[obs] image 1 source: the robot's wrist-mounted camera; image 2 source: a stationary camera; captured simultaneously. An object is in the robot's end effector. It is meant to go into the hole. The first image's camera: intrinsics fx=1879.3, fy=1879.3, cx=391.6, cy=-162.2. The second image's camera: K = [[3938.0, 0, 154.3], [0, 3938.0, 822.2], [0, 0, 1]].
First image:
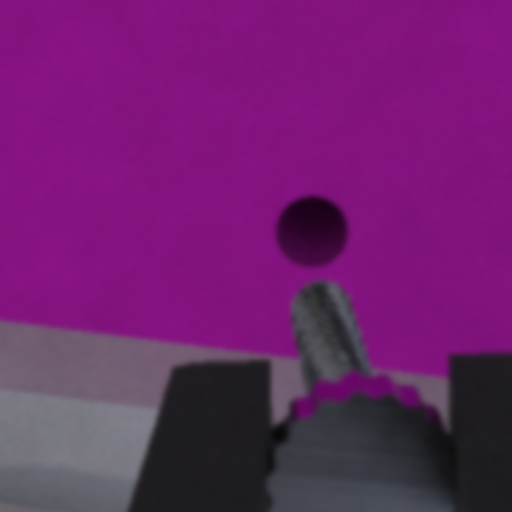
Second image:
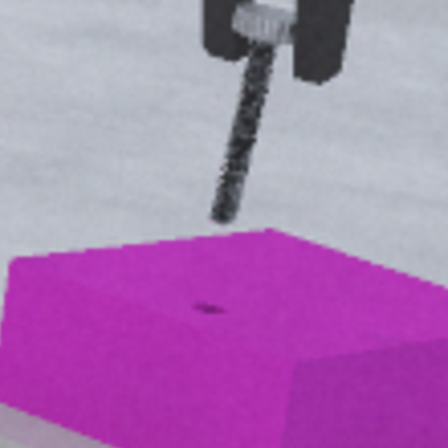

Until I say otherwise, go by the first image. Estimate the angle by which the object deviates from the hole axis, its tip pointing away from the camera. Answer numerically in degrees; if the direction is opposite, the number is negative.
+1

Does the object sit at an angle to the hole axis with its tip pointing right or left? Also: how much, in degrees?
4 deg left

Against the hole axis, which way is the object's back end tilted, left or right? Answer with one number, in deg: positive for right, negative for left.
+4

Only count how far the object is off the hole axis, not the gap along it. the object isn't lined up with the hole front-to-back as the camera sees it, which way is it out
back, away from the camera

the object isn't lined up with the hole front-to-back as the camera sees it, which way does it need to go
forward, toward the camera
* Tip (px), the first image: (320, 308)
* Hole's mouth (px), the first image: (312, 231)
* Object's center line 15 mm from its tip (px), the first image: (340, 388)
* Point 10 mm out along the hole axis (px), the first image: (311, 272)
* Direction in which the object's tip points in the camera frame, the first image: [-0.11, -0.05, 0.99]
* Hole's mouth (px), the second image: (209, 309)
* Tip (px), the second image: (221, 222)
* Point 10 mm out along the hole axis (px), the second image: (220, 238)
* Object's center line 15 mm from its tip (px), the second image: (247, 116)
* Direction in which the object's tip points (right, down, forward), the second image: [-0.22, 0.90, 0.39]
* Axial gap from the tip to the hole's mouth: 13 mm
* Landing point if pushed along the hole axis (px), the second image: (207, 311)
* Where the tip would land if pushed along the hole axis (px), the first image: (321, 254)
